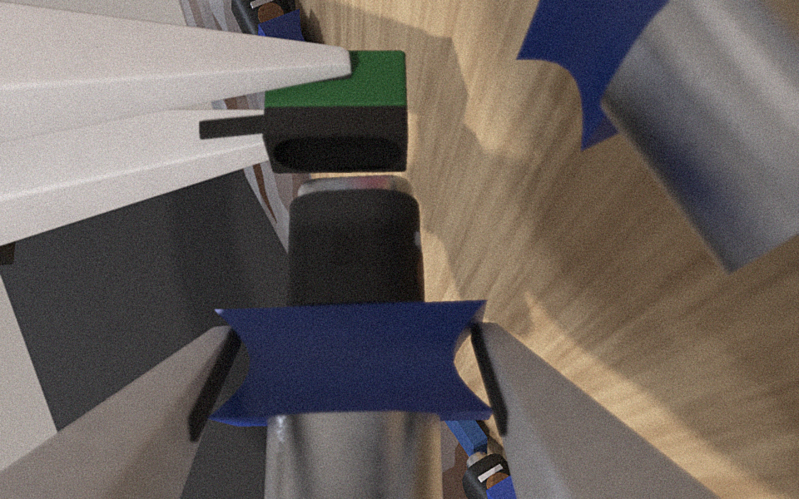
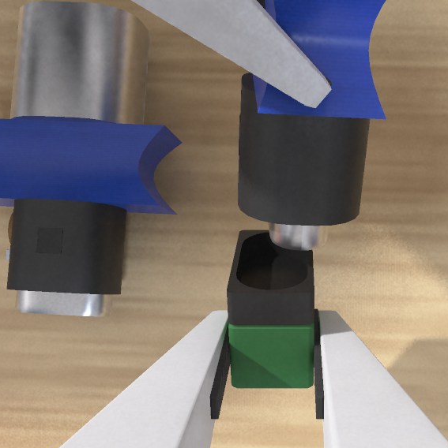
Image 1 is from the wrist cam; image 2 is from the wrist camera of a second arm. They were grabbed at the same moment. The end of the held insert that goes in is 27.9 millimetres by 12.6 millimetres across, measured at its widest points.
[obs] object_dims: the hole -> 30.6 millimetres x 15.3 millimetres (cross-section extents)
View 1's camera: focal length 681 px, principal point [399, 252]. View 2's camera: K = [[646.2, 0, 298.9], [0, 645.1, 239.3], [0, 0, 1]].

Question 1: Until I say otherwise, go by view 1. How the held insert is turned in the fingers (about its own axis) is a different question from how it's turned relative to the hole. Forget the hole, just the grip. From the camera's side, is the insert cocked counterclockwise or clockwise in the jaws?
counterclockwise
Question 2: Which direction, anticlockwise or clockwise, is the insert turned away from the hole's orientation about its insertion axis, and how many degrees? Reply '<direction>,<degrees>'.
anticlockwise,5
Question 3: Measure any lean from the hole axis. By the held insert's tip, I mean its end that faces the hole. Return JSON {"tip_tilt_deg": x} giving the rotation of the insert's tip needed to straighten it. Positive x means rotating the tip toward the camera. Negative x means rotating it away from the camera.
{"tip_tilt_deg": -4}
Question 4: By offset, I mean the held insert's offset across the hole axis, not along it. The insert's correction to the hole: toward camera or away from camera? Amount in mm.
Toward camera, 4.7 mm.
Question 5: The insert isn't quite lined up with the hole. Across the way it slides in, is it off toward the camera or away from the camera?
away
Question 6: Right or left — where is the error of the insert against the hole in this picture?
Right
